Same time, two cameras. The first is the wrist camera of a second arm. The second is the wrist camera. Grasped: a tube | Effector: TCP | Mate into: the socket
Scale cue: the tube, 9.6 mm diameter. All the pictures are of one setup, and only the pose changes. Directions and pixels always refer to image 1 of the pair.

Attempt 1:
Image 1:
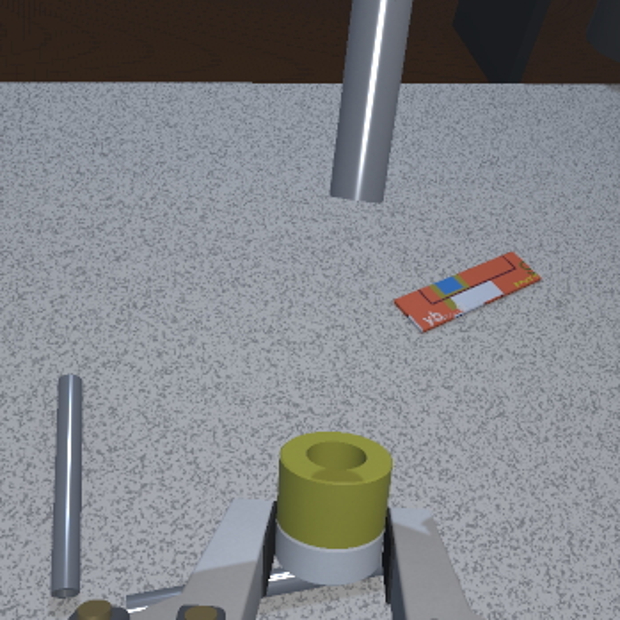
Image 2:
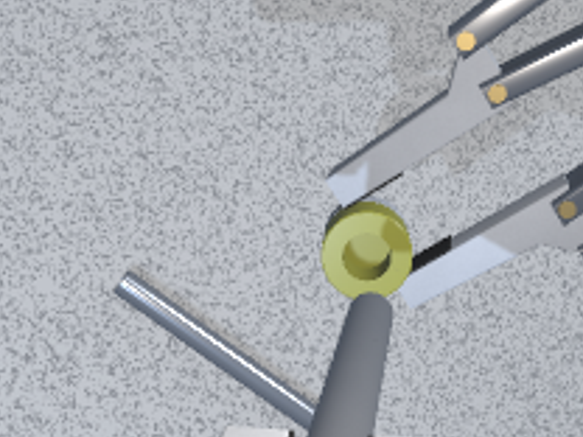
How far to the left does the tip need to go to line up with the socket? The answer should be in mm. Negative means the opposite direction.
-1
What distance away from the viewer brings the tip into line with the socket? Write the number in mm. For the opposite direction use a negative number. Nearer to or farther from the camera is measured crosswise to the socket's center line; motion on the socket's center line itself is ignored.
0
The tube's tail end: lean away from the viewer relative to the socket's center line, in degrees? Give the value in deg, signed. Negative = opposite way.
4
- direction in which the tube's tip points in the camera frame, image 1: [-0.13, 0.93, 0.34]
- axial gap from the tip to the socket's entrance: 51 mm

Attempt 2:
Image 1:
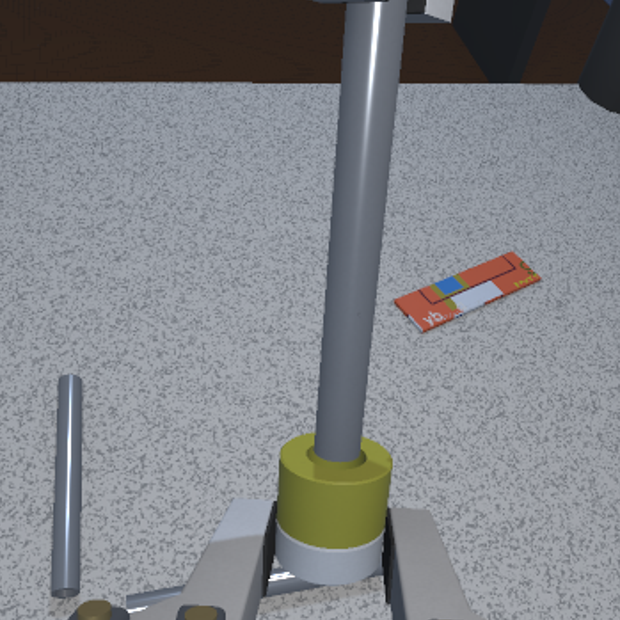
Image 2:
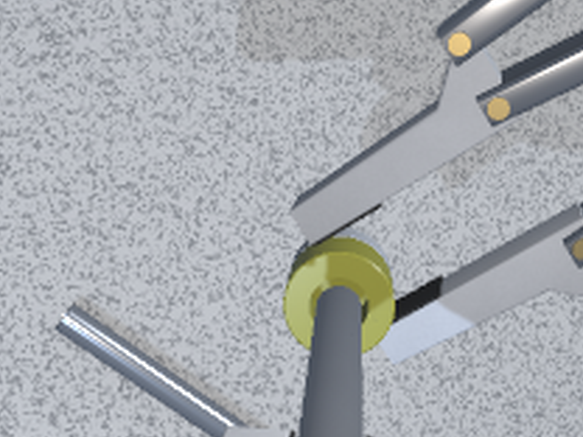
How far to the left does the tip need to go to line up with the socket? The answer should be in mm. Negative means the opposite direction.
0
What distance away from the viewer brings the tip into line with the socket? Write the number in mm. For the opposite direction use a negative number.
0
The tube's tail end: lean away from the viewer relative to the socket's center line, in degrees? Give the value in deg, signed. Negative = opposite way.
0
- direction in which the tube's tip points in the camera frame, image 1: [-0.08, 0.91, 0.40]
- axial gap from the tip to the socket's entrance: 1 mm

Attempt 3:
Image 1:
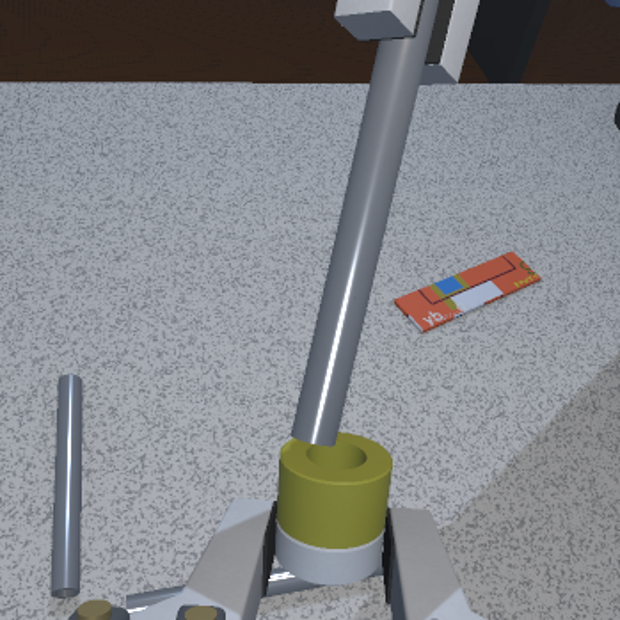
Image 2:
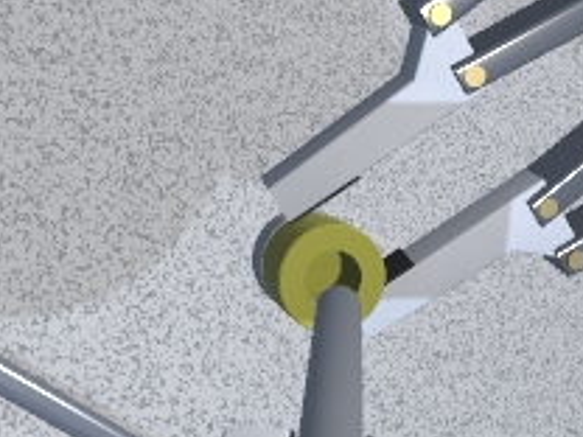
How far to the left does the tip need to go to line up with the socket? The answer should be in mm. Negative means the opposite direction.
-5
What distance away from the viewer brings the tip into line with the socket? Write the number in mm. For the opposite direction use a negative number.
-3
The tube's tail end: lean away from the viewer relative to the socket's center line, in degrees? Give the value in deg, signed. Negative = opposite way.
17
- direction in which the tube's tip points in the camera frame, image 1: [-0.23, 0.97, 0.11]
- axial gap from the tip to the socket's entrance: 2 mm

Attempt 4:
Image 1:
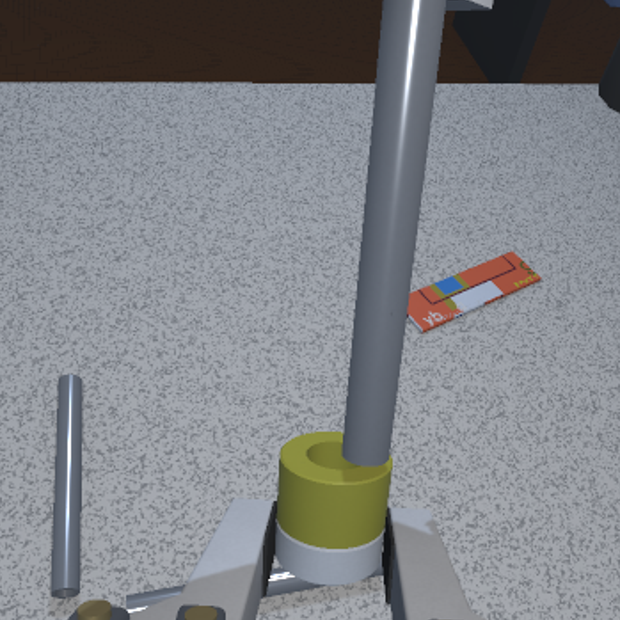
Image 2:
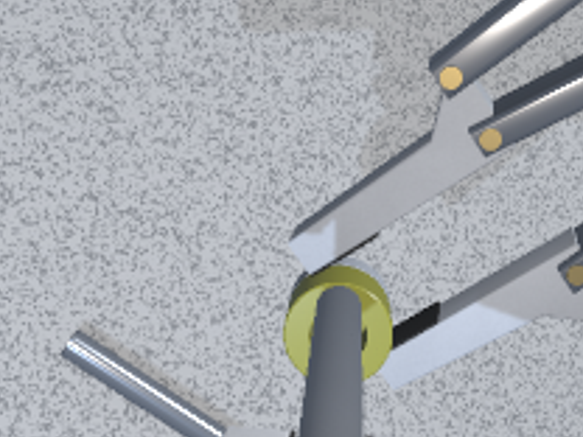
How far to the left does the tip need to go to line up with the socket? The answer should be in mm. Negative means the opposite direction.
6
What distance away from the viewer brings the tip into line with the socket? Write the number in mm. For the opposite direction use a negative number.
4
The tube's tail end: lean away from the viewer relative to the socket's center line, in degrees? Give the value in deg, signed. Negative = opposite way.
0
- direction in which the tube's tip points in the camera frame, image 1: [-0.08, 0.91, 0.40]
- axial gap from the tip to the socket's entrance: 3 mm

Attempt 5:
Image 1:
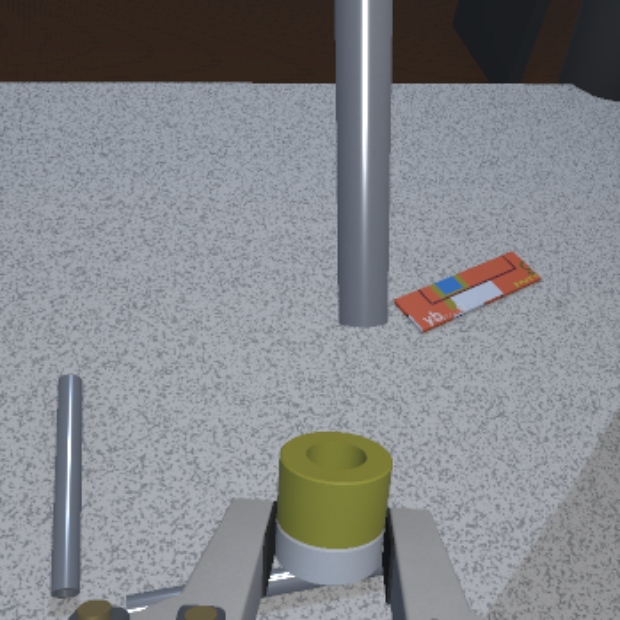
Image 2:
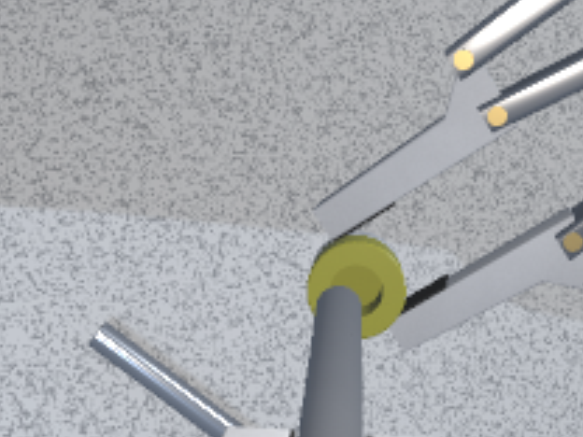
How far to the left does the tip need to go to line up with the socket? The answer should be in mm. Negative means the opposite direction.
3
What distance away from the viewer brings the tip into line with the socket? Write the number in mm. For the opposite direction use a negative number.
-2
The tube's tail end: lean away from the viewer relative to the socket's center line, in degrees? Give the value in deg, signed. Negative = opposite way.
3
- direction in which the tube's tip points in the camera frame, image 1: [0.01, 0.94, 0.34]
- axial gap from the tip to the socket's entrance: 28 mm

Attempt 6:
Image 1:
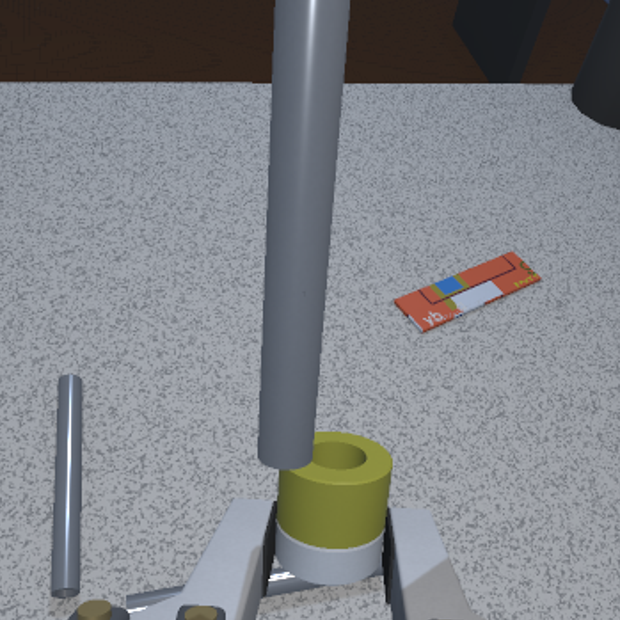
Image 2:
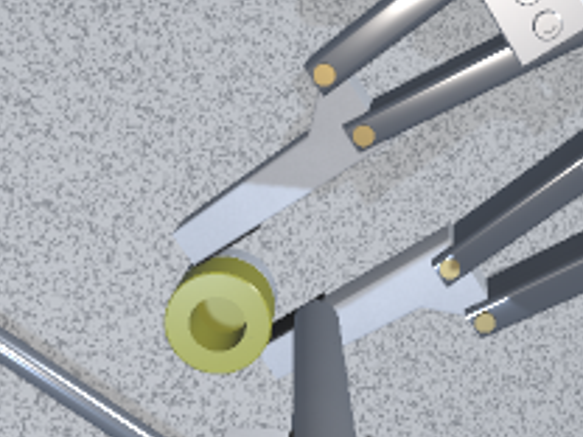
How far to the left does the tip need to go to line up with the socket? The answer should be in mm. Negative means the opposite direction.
-10
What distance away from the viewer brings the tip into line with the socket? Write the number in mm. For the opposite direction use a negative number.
20
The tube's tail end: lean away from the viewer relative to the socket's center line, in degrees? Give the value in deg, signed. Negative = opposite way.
-3
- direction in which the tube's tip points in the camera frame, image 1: [-0.09, 0.89, 0.45]
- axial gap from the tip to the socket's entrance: 9 mm
